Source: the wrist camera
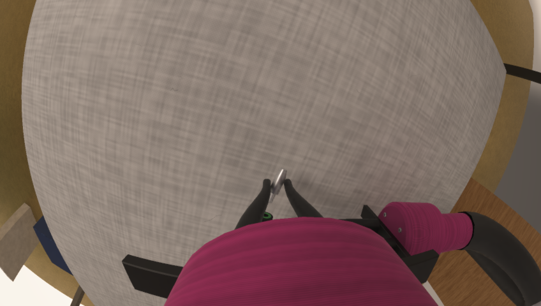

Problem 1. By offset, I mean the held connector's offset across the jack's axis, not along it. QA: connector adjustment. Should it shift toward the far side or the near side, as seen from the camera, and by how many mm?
Near side, 10.0 mm
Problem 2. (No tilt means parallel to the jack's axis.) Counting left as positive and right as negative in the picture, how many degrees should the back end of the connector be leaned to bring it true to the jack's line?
11°
